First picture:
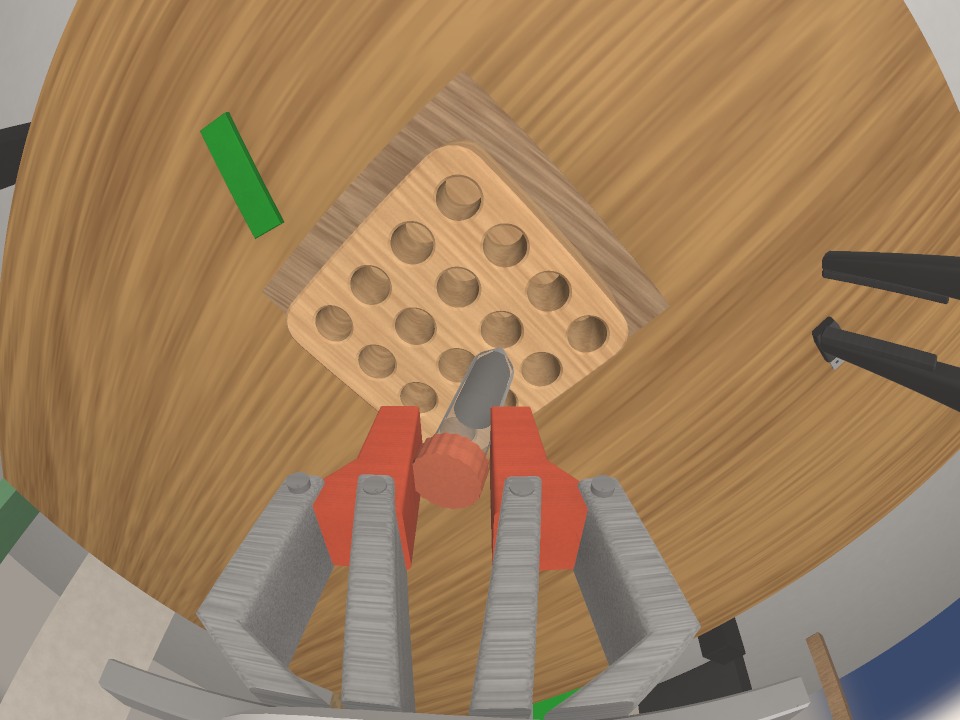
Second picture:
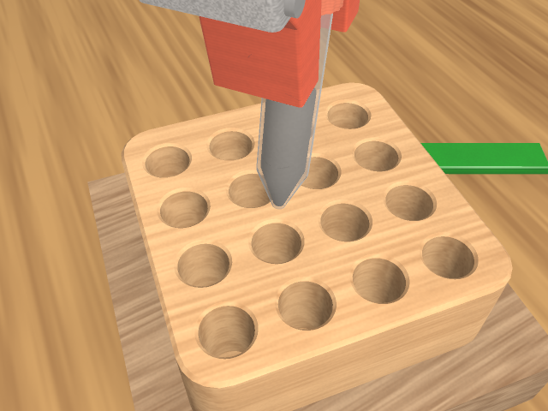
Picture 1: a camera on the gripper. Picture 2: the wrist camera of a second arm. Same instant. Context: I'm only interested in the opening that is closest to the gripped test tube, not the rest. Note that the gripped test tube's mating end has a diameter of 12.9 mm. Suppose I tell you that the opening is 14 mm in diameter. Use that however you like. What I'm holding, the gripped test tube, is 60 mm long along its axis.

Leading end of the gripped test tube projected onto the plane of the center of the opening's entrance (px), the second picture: (278, 240)
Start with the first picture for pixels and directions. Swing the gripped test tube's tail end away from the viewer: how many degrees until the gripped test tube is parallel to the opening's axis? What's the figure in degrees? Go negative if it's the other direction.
1
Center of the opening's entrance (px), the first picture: (501, 331)
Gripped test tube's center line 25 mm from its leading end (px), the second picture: (288, 121)
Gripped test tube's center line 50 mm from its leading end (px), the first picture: (457, 453)
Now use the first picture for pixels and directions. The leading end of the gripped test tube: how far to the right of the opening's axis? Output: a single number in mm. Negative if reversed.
0
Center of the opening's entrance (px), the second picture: (276, 240)
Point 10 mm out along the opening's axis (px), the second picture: (276, 217)
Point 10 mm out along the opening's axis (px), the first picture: (500, 345)
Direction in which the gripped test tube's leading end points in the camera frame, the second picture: [-0.08, 0.76, 0.64]
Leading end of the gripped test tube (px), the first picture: (499, 351)
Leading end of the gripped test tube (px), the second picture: (278, 205)
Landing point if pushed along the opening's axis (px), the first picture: (500, 330)
